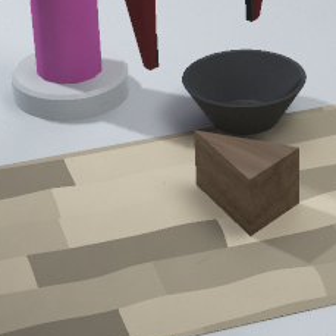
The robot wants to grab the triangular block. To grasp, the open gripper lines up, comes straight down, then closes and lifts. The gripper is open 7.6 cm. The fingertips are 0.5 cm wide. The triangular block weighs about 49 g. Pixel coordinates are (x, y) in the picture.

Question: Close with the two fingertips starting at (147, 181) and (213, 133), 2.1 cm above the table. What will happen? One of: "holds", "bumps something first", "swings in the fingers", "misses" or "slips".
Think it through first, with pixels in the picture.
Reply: Way in: clear.
Between the pads: nothing. They close 0.7 cm to the side of it.
Answer: misses
